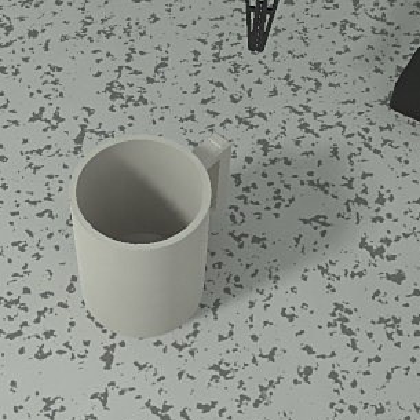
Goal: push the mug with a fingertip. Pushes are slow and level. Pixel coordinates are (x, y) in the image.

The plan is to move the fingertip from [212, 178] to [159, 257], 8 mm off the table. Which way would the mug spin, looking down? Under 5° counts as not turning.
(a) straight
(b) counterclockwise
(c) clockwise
a
